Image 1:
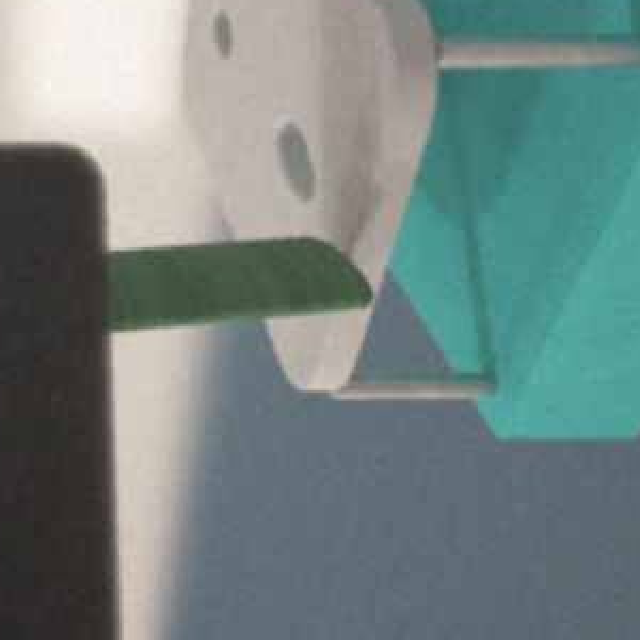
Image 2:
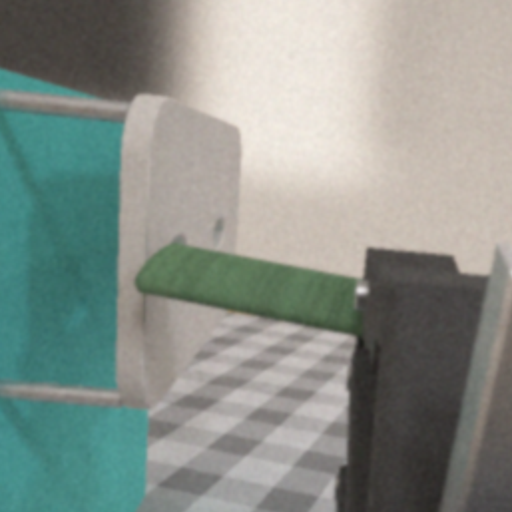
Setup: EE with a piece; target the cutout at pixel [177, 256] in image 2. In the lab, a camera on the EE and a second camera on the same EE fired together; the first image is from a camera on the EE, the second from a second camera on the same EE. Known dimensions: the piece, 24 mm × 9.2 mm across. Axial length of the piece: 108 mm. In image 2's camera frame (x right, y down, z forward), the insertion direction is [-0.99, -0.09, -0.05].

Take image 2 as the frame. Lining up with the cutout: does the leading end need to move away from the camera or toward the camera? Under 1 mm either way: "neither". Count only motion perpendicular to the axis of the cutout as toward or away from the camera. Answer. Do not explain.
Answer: away
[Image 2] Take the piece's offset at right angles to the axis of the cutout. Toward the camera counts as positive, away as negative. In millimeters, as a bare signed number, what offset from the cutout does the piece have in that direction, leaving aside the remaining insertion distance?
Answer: 34.7
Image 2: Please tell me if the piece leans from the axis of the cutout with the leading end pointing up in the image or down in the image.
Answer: up
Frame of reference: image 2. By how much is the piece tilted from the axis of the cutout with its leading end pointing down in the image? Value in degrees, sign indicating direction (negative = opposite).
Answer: -5
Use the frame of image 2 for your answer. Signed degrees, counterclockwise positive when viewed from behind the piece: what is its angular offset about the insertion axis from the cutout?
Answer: +15
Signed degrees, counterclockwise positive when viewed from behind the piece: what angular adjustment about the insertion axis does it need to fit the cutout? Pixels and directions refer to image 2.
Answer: -15
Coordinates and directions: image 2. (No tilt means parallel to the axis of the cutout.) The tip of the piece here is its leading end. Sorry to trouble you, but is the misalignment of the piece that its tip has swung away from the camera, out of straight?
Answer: Yes
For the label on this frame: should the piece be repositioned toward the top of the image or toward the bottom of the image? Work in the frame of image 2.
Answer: Top
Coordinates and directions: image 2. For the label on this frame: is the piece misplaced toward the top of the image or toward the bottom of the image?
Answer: Bottom
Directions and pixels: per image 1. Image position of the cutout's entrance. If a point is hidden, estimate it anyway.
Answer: (293, 157)
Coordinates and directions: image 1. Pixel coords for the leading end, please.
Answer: (335, 270)
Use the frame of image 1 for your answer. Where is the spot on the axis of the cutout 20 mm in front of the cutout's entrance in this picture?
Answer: (197, 158)
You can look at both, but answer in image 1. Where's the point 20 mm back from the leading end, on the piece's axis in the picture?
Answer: (227, 279)
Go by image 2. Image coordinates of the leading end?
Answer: (155, 266)
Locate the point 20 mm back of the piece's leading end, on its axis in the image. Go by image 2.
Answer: (233, 281)
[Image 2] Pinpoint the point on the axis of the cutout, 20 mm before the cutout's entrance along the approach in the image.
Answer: (245, 263)
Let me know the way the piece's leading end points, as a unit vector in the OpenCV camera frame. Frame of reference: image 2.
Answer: [-0.97, -0.19, 0.13]
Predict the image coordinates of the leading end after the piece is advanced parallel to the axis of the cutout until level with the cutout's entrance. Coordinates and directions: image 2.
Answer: (145, 265)
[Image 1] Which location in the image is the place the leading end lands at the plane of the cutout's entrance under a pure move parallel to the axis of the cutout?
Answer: (348, 269)
